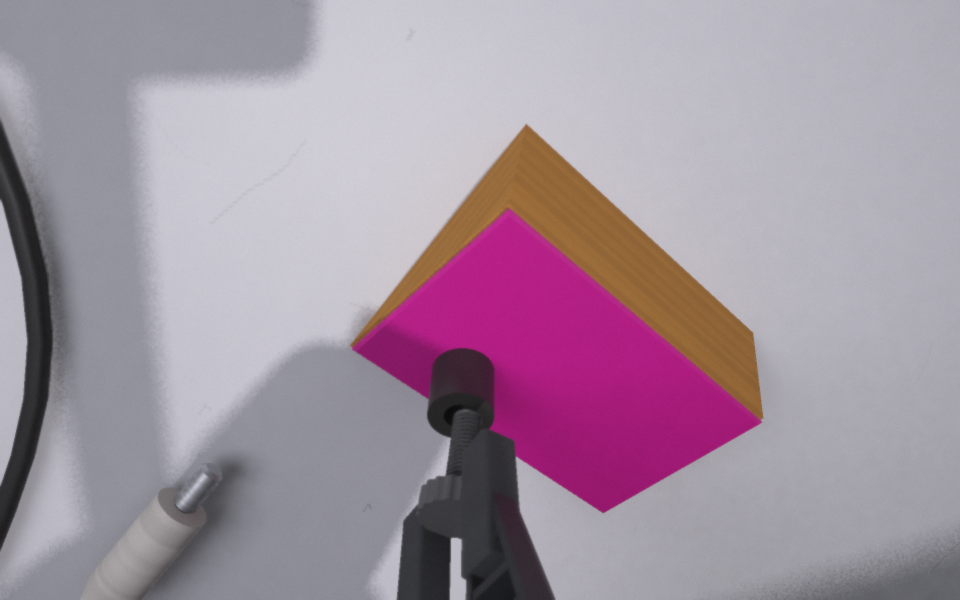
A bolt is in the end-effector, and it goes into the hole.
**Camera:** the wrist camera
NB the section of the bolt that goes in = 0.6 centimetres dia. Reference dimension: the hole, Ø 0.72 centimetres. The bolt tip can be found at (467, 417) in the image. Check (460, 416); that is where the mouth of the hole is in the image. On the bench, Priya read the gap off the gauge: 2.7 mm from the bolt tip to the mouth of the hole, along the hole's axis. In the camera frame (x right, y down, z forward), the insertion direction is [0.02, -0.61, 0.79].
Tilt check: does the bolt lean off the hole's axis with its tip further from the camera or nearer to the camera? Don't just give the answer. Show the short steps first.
Tip at (467, 417)
20 mm back along its center line: (457, 504)
If it were straight, that would be at (464, 498)
The difference has a component of 7.2 px further from the camera
At about 3.36 px/mm, that's 7.2 / 3.36 = 2.1 mm
Its tail end leans asin(2.1 / 20) = 6° that way, so its tip points nearer to the camera
Answer: Nearer

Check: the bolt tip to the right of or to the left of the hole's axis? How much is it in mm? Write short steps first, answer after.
Tip at (467, 417), hole at (460, 416)
Gap along the axis ≈ 2.7 mm
Pushed straight in, it lands at (468, 408)
Its miss has a component of 7.2 px to the right
Scale that way ≈ 4.78 px/mm
Offset = 7.2 / 4.78 = 1.5 mm
Answer: 1.5 mm right

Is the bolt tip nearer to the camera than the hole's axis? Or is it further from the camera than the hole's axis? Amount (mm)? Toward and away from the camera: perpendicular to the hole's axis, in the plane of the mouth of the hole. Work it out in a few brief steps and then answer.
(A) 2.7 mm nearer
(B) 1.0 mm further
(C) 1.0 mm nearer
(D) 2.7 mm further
Tip at (467, 417), hole at (460, 416)
Gap along the axis ≈ 2.7 mm
Pushed straight in, it lands at (468, 408)
Its miss has a component of 8.9 px nearer to the camera
Scale that way ≈ 3.32 px/mm
Offset = 8.9 / 3.32 = 2.7 mm
Answer: A

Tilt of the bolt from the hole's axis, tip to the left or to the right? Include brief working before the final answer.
Tip at (467, 417)
20 mm back along its center line: (457, 504)
If it were straight, that would be at (464, 498)
The difference has a component of 6.9 px to the left
At about 5.42 px/mm, that's 6.9 / 5.42 = 1.3 mm
Its tail end leans asin(1.3 / 20) = 4° that way, so its tip points to the right
Answer: Right
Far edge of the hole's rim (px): (460, 428)
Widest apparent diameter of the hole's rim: 34 px
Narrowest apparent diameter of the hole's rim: 24 px
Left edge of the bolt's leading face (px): (453, 416)
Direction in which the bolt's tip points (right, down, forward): [0.09, -0.69, 0.72]
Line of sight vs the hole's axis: 47 degrees
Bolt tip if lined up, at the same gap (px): (460, 426)
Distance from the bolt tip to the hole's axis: 3.1 mm
